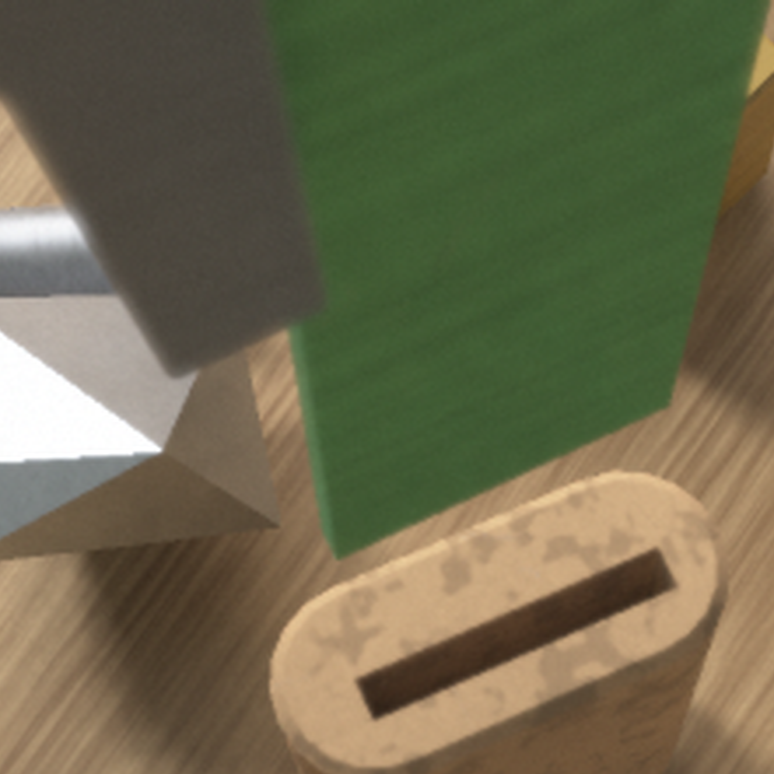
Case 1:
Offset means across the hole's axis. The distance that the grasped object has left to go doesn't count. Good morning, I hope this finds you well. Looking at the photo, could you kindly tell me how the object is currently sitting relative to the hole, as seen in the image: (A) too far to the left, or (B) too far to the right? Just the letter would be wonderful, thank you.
A
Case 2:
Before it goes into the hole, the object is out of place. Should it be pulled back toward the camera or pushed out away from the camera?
Pulled back
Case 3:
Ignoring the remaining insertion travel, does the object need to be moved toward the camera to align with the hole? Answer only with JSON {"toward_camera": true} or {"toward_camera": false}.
{"toward_camera": true}
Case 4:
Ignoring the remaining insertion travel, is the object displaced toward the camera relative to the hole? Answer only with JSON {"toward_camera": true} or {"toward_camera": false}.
{"toward_camera": false}
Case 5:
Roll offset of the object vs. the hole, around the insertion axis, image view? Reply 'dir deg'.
ccw 2
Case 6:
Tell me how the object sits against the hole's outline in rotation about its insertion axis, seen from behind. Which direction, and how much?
Counterclockwise, 2 degrees
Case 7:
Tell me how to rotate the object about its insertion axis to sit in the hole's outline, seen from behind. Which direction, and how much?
Clockwise, 2 degrees
